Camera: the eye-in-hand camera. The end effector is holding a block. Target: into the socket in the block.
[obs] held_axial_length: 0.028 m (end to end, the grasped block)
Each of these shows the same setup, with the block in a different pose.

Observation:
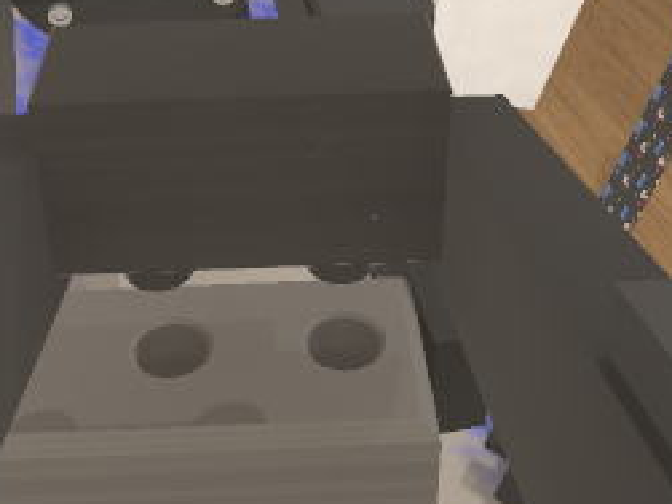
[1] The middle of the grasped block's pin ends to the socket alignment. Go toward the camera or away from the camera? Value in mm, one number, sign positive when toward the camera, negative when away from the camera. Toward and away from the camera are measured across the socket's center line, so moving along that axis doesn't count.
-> 0
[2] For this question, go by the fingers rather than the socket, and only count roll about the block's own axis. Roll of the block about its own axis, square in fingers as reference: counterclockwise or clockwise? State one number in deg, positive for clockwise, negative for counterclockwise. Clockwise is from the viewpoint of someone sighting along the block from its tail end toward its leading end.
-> 0
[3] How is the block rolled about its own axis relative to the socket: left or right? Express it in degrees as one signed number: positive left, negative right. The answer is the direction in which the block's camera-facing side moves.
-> 0
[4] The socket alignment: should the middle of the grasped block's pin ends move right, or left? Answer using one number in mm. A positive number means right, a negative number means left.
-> 0
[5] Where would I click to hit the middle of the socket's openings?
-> (257, 343)
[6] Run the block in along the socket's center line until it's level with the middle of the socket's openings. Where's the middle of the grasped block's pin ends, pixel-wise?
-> (254, 344)

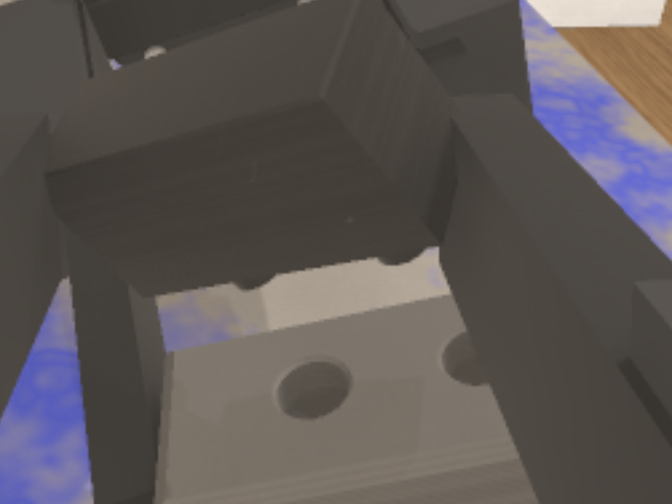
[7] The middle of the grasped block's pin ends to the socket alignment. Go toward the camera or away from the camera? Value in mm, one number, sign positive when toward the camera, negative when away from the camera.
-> 2
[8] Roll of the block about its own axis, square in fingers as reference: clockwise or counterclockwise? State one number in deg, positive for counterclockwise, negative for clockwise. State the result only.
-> -22
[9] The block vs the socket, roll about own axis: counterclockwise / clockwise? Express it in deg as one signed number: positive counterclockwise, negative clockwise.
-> -23
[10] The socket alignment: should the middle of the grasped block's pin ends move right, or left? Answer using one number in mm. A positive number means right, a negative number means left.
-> 3
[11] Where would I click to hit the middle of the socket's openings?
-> (394, 370)
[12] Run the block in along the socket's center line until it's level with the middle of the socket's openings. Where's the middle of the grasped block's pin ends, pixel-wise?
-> (364, 366)

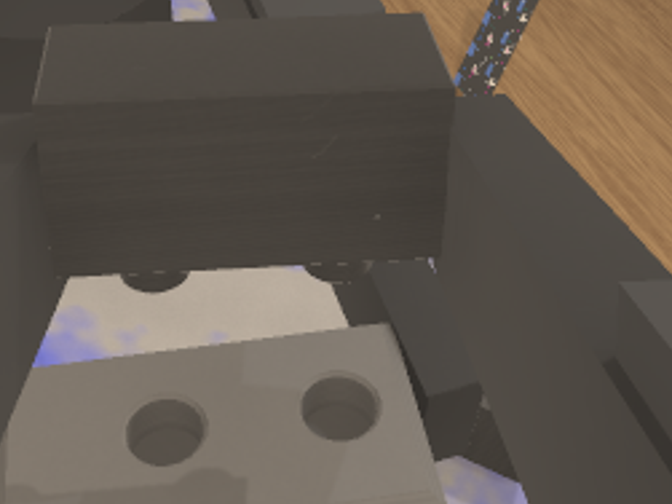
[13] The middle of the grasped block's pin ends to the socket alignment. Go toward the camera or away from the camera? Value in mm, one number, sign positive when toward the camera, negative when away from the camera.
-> 8
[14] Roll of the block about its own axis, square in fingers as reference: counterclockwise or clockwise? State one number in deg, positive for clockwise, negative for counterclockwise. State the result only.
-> -3
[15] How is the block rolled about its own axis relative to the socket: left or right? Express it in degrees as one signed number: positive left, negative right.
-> 4
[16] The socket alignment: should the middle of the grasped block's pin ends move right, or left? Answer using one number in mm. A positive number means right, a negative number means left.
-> 0
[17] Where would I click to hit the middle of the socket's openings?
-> (252, 416)
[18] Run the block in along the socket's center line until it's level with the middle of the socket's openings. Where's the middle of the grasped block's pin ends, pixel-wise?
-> (248, 360)

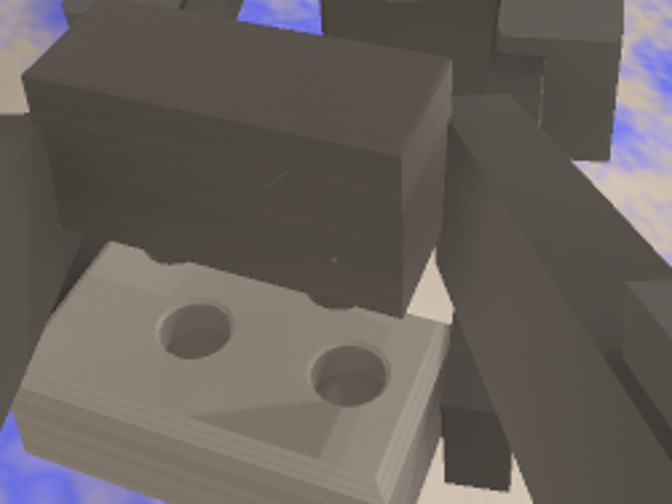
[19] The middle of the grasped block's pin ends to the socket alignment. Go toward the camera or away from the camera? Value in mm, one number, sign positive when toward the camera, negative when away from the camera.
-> 0
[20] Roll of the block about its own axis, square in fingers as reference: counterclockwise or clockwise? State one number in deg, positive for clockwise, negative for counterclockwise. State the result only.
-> 25
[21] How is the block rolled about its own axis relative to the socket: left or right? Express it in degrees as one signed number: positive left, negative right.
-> 0
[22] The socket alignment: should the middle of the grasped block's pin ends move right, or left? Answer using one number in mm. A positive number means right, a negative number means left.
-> 0
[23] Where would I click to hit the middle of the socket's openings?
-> (269, 349)
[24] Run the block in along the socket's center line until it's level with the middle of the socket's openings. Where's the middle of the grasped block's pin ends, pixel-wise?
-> (265, 349)

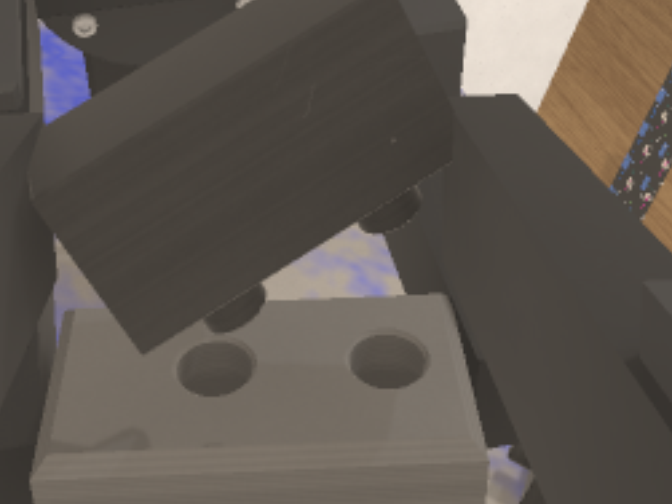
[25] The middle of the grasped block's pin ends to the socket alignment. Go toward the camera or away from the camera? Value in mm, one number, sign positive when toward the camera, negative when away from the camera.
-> 1
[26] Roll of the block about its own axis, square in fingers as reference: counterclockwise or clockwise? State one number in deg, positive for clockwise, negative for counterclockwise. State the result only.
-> -16
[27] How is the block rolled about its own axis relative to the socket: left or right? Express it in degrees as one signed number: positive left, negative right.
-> -16
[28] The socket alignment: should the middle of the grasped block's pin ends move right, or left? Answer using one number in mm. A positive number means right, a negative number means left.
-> -2
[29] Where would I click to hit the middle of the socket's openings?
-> (300, 361)
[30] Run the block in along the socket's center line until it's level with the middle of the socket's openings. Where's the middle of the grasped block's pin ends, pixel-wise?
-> (316, 355)

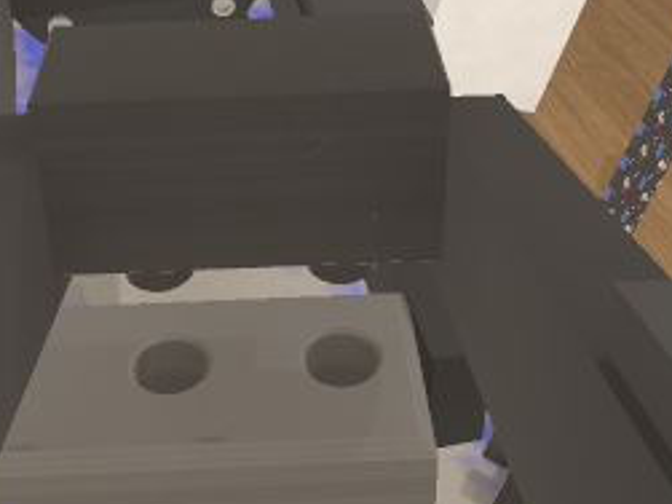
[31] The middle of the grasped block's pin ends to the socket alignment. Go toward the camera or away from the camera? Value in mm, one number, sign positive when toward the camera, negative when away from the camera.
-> 0
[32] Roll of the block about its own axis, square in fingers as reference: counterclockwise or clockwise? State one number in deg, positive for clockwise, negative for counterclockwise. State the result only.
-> 0
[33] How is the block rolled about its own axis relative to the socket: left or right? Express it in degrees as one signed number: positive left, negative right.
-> 0
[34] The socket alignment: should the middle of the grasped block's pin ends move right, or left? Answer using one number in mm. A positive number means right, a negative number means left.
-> 0
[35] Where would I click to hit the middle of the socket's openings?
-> (255, 359)
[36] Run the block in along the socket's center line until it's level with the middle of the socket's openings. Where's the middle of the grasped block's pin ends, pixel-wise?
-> (255, 359)

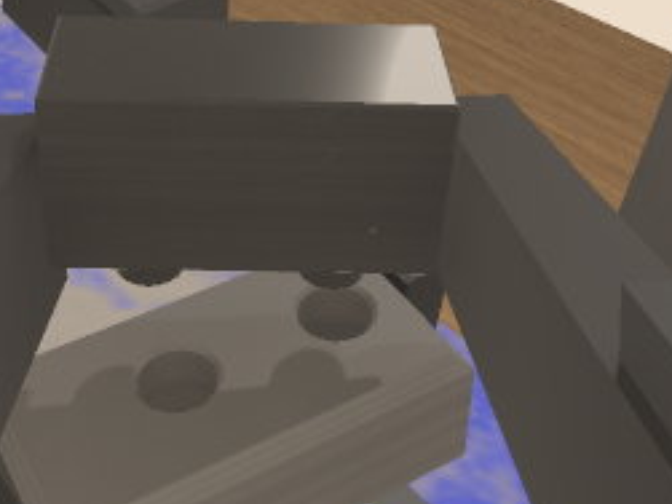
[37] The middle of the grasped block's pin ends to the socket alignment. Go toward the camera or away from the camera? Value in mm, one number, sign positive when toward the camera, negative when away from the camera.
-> 5
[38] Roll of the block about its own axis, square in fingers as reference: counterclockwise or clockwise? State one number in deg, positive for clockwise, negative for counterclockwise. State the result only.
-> 0
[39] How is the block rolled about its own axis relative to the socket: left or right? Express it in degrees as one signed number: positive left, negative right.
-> 28
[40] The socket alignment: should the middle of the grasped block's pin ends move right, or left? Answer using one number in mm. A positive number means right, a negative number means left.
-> 2
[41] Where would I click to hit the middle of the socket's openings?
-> (258, 342)
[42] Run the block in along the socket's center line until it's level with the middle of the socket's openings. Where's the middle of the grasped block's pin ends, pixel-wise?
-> (242, 312)

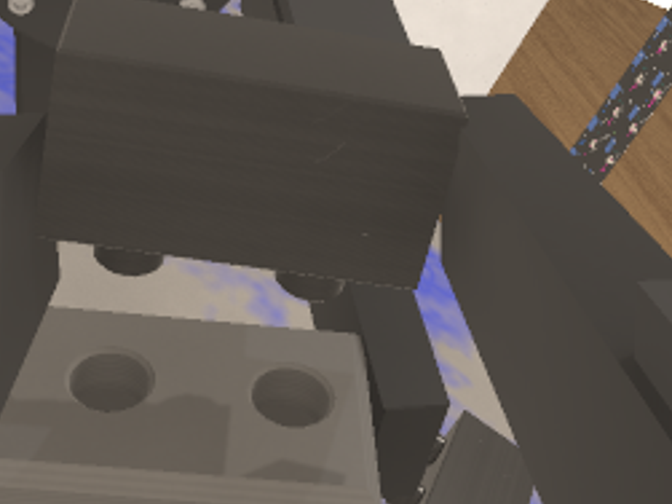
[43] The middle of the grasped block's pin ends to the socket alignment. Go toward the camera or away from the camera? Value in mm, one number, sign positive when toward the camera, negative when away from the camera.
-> 6
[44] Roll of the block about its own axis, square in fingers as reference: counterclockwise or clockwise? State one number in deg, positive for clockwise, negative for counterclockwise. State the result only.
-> -1
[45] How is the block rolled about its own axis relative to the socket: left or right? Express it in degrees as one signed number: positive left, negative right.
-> -1
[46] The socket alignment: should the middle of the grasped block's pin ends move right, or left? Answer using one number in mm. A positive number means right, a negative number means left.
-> 0
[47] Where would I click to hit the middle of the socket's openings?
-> (201, 385)
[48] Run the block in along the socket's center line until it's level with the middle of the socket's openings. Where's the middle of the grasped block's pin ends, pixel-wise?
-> (208, 346)
